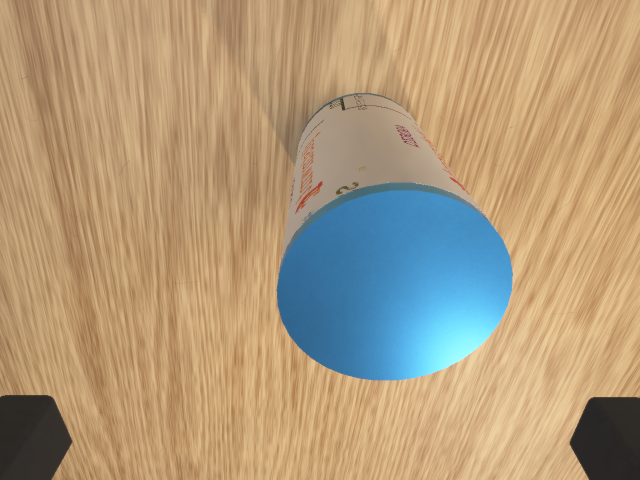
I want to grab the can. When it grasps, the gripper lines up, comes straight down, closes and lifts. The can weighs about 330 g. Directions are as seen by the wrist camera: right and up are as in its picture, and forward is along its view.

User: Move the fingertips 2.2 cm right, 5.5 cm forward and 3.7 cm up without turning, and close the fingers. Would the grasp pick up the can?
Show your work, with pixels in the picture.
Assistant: Open fingertips: (226, 241) and (545, 242)
Their height above the table: 9.4 cm
Way in: clear.
The fingers overlap it by 2.8 cm from their tips.
Width at the pads: 6.5 cm
Once gripped, the pads press on it head-on.
Weight: about 330 g
Center of mass: (371, 206), 0.3 cm horizontally from the middle of where it's gripped
The pads can hold that.
Answer: Yes.

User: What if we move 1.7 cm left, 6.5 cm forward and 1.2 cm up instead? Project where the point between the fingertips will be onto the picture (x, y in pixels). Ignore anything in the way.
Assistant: (271, 312)

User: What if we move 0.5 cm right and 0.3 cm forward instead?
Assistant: (345, 414)
